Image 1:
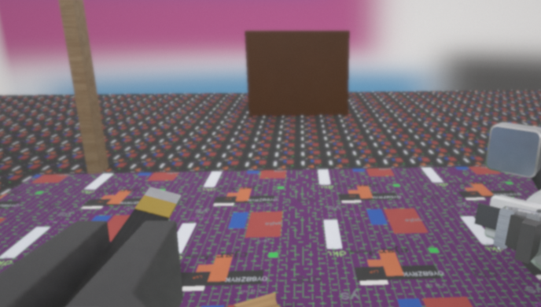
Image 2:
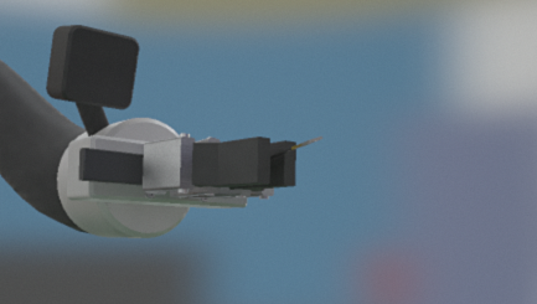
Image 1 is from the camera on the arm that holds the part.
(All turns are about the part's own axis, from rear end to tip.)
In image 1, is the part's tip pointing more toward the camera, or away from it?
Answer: away

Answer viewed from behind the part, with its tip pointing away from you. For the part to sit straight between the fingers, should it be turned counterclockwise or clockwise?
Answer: counterclockwise

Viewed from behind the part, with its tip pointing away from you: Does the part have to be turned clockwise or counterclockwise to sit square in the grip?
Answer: counterclockwise
